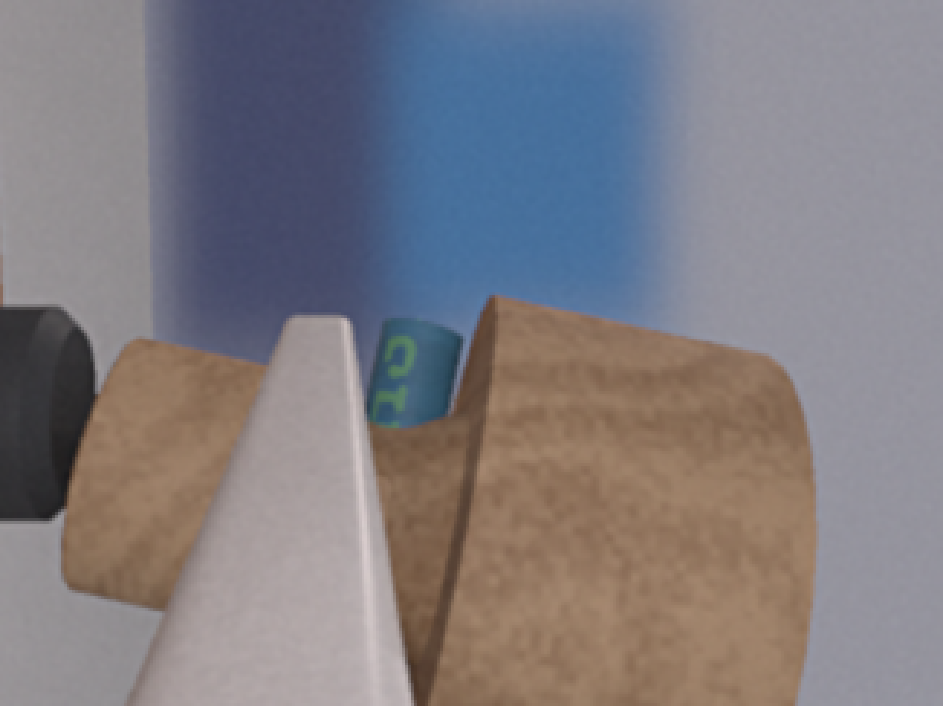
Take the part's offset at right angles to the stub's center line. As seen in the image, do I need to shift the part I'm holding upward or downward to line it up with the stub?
upward

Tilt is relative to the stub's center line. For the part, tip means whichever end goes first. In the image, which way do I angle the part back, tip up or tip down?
Tip down

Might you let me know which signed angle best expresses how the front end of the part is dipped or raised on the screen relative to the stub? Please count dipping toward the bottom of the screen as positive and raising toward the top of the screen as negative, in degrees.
-12°

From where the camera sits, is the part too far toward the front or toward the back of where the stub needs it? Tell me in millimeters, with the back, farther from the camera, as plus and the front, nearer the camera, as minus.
+1.9 mm
